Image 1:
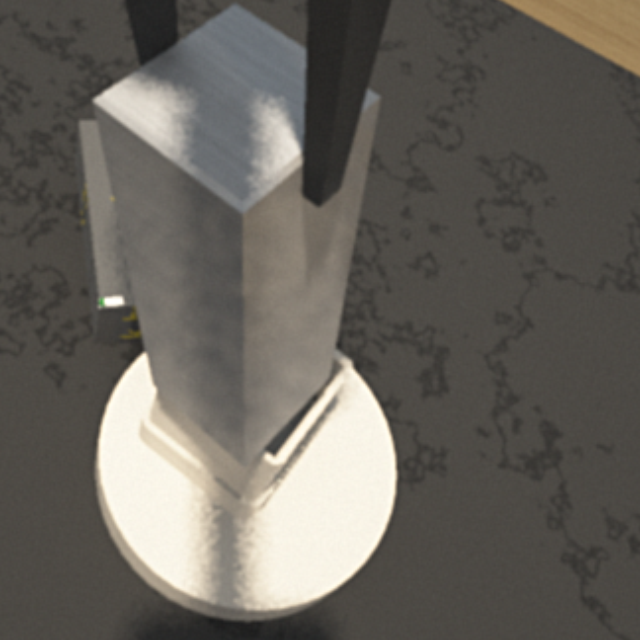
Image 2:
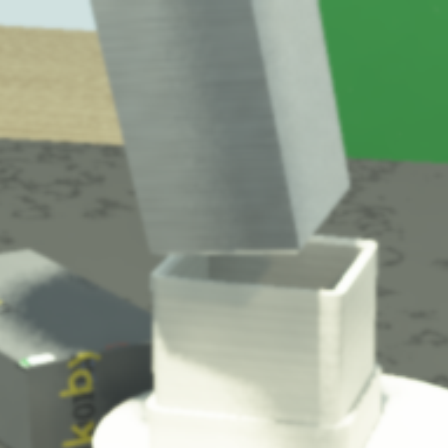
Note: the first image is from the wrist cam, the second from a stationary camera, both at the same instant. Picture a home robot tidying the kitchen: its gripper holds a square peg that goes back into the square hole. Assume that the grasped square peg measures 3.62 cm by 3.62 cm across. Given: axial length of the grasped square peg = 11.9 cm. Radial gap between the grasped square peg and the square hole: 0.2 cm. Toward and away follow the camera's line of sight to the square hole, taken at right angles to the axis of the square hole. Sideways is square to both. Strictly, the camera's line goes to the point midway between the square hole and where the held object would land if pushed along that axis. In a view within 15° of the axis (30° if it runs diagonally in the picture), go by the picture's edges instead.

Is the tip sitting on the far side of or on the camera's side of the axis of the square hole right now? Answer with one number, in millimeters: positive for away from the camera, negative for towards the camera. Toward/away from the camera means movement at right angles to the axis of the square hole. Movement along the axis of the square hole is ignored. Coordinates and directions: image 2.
-14.1
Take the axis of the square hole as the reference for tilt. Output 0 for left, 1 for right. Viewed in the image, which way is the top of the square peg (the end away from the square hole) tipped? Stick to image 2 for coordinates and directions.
0
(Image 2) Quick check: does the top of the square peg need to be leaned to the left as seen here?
No.
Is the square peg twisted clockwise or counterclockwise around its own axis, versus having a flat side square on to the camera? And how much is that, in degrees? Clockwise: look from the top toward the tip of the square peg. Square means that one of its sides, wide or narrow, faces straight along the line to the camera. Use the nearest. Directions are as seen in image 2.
Clockwise, 24°
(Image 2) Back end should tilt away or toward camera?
away
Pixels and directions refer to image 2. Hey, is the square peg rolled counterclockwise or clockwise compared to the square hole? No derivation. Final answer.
Clockwise
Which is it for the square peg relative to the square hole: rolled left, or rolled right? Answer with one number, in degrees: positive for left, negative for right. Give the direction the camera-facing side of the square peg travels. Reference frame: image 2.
7
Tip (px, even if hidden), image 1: (241, 383)
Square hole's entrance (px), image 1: (260, 368)
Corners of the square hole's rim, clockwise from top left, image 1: (247, 291), (345, 364), (275, 456), (169, 373)
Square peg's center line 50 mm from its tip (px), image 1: (240, 294)
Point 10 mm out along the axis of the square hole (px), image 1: (268, 353)
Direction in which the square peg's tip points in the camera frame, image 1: [-0.05, 0.57, 0.82]
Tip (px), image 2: (253, 223)
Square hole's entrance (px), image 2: (267, 258)
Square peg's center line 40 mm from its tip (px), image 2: (217, 51)
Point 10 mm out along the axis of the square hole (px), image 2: (267, 217)
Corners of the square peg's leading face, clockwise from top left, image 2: (211, 196), (344, 193), (297, 253), (158, 255)
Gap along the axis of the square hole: 12.2 mm
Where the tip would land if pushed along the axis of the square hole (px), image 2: (253, 275)
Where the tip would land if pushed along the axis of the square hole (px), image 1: (233, 401)
